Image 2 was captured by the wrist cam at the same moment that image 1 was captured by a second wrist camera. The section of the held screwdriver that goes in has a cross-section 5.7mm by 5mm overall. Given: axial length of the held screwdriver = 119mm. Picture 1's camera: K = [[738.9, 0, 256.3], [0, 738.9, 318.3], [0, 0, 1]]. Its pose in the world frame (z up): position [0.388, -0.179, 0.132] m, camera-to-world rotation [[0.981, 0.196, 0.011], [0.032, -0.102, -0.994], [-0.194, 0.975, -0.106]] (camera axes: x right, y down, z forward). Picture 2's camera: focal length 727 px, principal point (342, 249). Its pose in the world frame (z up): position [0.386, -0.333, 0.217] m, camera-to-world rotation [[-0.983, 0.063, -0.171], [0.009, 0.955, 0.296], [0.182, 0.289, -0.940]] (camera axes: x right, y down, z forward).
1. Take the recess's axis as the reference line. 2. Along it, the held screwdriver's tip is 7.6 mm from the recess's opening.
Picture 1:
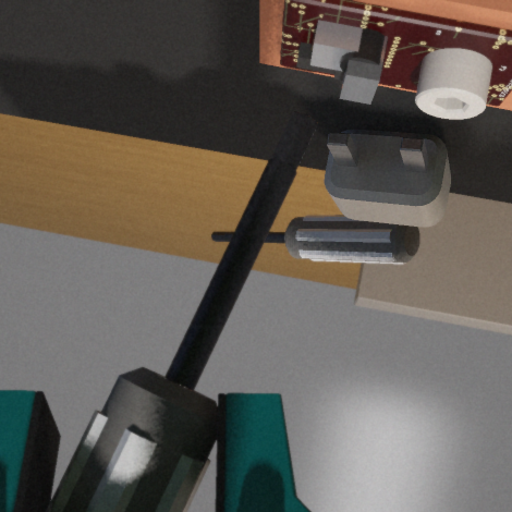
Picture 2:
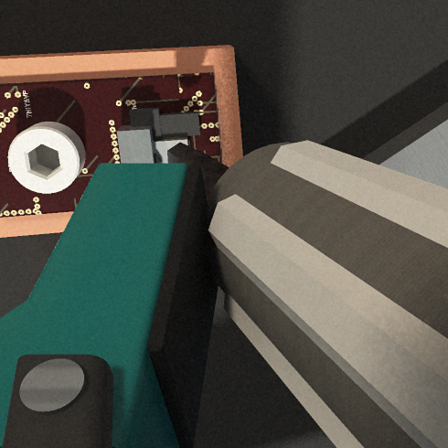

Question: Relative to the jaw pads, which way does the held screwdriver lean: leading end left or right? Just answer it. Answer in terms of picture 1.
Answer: right

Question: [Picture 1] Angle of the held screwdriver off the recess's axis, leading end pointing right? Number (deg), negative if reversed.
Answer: 14

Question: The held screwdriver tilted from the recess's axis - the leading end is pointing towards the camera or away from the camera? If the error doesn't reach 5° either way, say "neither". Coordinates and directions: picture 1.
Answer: neither
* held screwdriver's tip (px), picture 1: (305, 119)
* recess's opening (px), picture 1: (449, 105)
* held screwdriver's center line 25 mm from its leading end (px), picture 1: (248, 239)
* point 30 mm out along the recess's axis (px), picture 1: (422, 263)
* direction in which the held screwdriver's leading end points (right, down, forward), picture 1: [0.42, -0.90, 0.10]
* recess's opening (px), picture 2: (43, 160)
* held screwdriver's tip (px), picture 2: (180, 157)
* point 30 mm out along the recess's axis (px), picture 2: (2, 195)
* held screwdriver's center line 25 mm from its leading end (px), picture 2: (216, 181)
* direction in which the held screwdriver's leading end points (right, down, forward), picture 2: [-0.41, -0.26, 0.87]
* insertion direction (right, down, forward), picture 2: [-0.18, -0.29, 0.94]
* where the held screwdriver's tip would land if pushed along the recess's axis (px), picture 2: (181, 150)
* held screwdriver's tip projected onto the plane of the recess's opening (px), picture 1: (313, 80)

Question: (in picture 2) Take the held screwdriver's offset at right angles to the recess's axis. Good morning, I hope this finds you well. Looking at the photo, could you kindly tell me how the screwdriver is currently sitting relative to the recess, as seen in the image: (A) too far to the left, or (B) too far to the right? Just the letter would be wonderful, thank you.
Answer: B

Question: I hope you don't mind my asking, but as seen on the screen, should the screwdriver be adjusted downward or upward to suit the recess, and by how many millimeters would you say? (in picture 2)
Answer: Downward, 1.2 mm

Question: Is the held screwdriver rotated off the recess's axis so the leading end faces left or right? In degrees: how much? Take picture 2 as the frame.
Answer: 14° left
